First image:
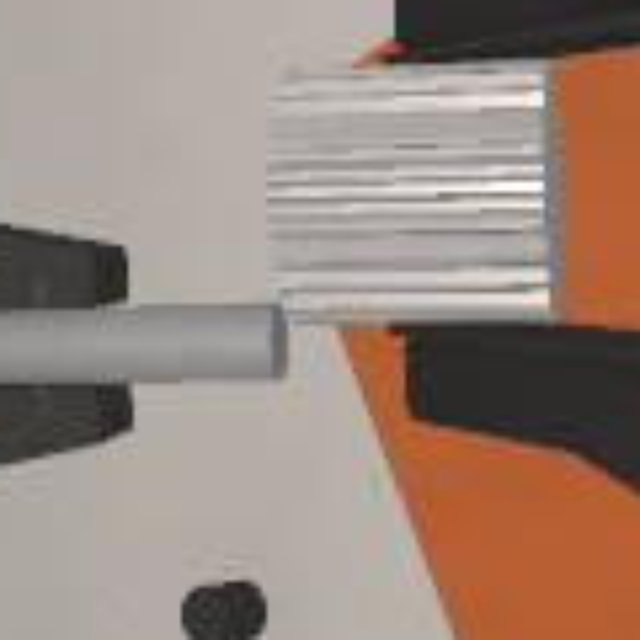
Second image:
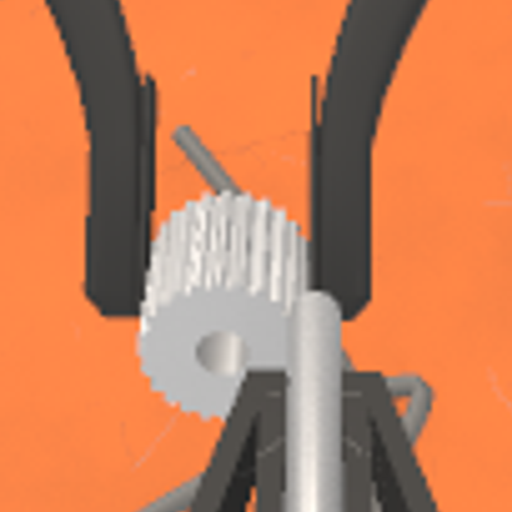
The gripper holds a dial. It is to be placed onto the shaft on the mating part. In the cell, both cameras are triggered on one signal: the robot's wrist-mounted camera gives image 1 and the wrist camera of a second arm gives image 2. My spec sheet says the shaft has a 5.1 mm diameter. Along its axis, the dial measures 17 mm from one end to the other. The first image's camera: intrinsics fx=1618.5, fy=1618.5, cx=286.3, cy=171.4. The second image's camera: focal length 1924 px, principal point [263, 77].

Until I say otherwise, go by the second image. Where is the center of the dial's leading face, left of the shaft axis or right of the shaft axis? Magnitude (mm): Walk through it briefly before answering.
Leading end at [222, 353], shaft at [314, 312]
Gap along the axis ≈ 0.3 mm
Pushed straight on, it lands at [222, 354]
Its miss has a component of 90.6 px left
Scale that way ≈ 9.96 px/mm
Offset = 90.6 / 9.96 = 9.1 mm
Answer: Left, 9.1 mm
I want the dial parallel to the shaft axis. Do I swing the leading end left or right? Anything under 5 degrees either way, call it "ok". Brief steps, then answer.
Leading end at [222, 353]
10 mm back along its center line: [227, 296]
If it were straight, that would be at [226, 296]
The difference has a component of 1.1 px right
At about 9.45 px/mm, that's 1.1 / 9.45 = 0.1 mm
Its back end leans asin(0.1 / 10) = 1° that way, so its leading end points left
Answer: ok
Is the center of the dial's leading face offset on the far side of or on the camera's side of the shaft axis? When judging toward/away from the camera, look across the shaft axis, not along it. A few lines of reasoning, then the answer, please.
The second image: leading end at [222, 353], shaft at [314, 312]
The first image: leading end at [295, 196], shaft at [279, 341]
Let g be the gap along the axis, d the offset away from the second image's camera, and s the offset to the right in the second image
s ≈ -9.1 mm
In the second image it looks -4.1 mm out along the axis: 0.58 g - 0.81 d - 0.03 s = -4.1
In the first image it looks 1.3 mm out along the axis: 0.97 g + 0.23 d + 0.03 s = 1.3
Solving: g = 0.3 mm, d = 5.6 mm
Answer: Far side
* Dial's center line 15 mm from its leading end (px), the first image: [518, 191]
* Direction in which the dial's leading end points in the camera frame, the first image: [-0.97, 0.03, 0.22]
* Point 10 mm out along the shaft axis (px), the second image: [314, 256]
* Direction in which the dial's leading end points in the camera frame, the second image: [-0.04, 0.48, -0.88]
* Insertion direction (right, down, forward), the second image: [-0.03, 0.48, -0.88]
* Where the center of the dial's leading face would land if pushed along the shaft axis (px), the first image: [292, 197]
